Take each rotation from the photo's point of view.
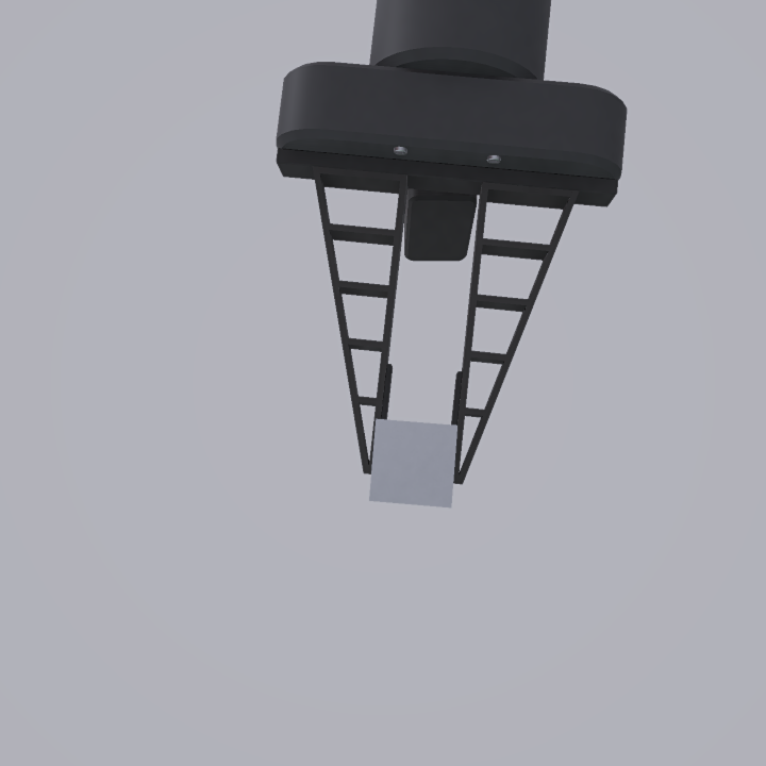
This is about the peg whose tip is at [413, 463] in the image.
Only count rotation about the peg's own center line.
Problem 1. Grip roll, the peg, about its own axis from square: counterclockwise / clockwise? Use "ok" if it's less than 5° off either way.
ok
